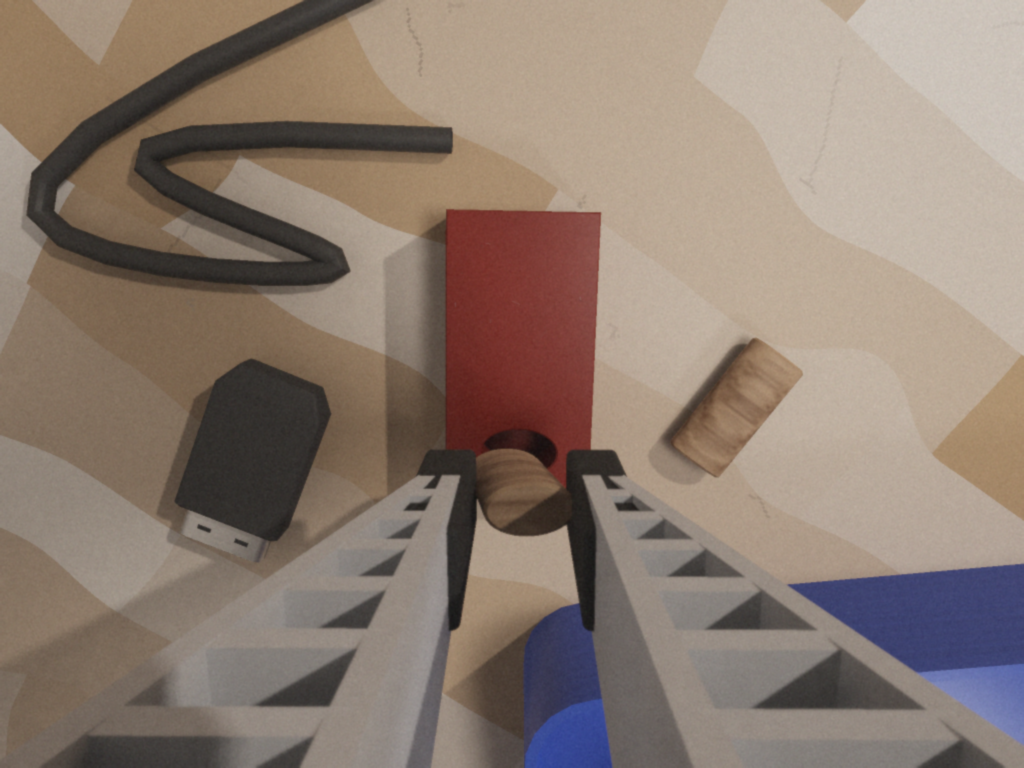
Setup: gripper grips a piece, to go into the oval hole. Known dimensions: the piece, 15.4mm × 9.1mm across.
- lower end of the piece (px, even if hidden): [504, 470]
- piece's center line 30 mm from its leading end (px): [527, 505]
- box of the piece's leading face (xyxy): [471, 451, 537, 488]
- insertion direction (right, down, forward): [0.01, -0.20, 0.98]
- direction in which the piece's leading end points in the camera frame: [-0.14, -0.08, 0.99]
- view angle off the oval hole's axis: 16.9 degrees
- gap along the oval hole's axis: 15.7 mm
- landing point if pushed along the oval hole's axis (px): [506, 448]
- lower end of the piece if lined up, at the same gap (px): [518, 475]
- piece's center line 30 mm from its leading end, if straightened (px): [500, 527]

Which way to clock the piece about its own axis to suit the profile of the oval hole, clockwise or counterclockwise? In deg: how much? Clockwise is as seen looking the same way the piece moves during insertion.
clockwise, 1.4 degrees

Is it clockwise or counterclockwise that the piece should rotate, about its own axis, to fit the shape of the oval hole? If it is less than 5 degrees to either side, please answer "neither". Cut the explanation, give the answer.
neither

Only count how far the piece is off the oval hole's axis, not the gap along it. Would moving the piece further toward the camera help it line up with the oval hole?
No

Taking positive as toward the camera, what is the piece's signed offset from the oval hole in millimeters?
+1.0 mm

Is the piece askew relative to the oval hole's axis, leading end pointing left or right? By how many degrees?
left, 8.3 degrees

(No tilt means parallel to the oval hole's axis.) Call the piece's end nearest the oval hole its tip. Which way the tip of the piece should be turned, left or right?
It should be turned to the right.

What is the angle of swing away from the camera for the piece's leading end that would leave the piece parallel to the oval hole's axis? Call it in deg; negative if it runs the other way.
-7.4

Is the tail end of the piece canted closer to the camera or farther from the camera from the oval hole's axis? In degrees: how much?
closer, 7.4 degrees

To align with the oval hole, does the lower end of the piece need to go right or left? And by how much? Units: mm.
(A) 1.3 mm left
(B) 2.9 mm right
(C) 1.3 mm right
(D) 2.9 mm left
B

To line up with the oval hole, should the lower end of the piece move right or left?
right
